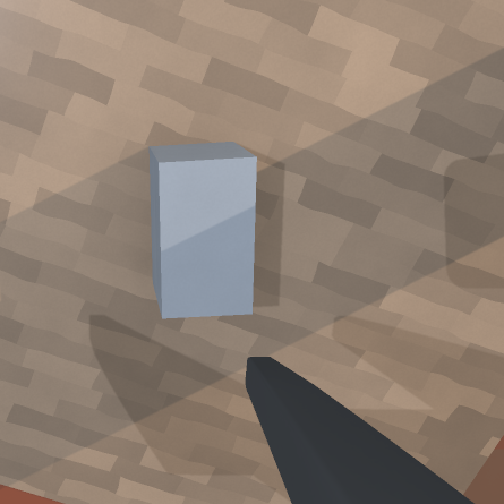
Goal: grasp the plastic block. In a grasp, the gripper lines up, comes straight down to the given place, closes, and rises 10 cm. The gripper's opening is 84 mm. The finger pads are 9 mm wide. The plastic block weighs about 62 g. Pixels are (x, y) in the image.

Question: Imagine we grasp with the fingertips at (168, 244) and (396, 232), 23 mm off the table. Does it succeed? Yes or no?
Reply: No
